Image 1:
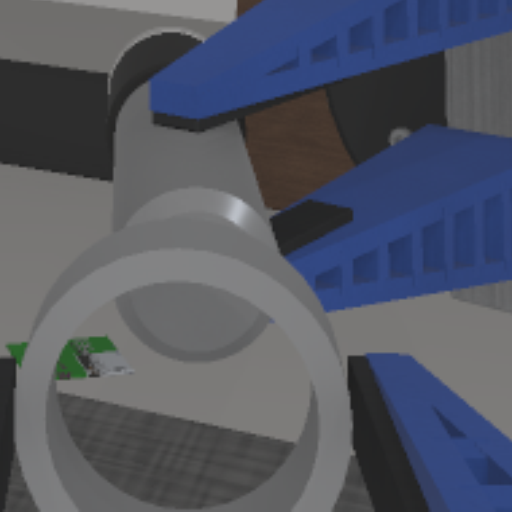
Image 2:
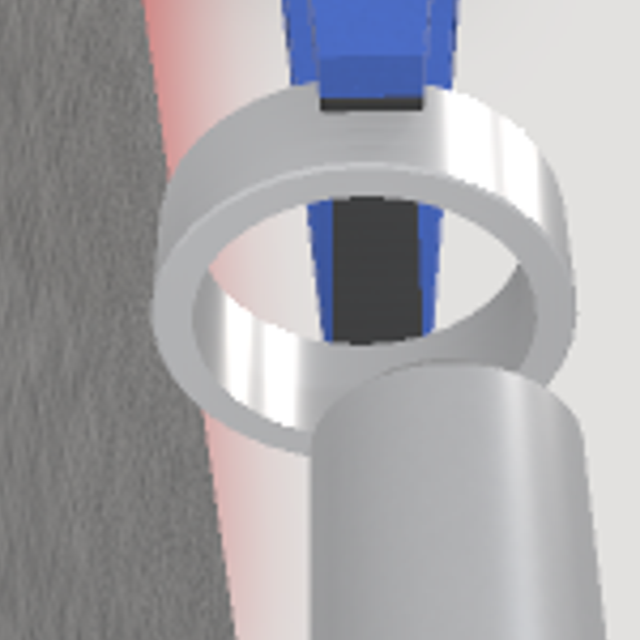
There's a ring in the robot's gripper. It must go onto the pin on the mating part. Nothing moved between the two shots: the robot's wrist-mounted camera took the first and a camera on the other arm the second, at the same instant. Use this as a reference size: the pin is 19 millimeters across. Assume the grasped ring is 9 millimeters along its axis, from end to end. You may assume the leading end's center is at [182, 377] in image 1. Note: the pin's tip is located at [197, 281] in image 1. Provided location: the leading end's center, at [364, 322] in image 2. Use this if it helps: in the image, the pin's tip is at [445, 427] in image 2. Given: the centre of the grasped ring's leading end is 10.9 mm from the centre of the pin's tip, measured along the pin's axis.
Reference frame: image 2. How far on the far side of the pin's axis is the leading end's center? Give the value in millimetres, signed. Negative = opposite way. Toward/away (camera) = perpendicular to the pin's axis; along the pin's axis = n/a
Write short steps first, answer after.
Image 2: leading end at [364, 322], pin at [445, 427]
Image 1: leading end at [182, 377], pin at [197, 281]
Let g be the gap along the axis, d the offset away from image 2's camera, and s the offset to the right in image 2
s ≈ -5.6 mm
In image 2 it looks 7.7 mm out along the axis: 0.81 g - 0.59 d - 0.01 s = 7.7
In image 1 it looks -2.8 mm across the axis (right is positive): -0.99 d + 0.15 s = -2.8
Solving: g = 10.9 mm, d = 2.0 mm
=> 2.0
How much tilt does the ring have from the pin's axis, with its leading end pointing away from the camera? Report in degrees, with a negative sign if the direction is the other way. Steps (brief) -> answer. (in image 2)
Leading end at [364, 322]
10 mm back along its center line: [362, 223]
If it were straight, that would be at [362, 218]
The difference has a component of 4.7 px away from the camera
At about 8.66 px/mm, that's 4.7 / 8.66 = 0.5 mm
Its tail end leans asin(0.5 / 10) = 3° that way, so its leading end points toward the camera
=> -3
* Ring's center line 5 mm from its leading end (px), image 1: [182, 400]
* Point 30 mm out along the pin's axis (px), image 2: [428, 113]
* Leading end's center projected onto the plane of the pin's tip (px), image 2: [367, 448]
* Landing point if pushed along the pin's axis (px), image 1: [178, 333]
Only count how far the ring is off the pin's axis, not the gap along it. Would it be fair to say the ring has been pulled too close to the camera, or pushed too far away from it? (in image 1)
pushed
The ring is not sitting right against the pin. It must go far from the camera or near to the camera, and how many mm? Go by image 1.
Near to the camera, by 5.3 mm.
